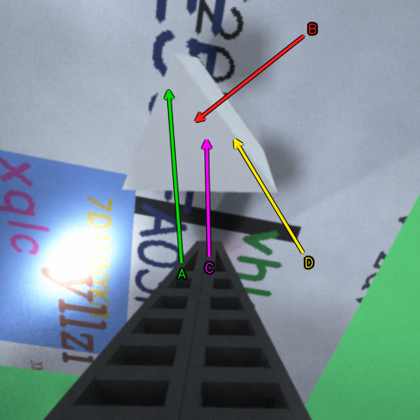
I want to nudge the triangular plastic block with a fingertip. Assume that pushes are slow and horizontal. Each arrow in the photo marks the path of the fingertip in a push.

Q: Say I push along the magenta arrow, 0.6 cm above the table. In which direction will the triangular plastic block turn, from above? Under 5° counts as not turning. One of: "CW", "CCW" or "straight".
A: straight
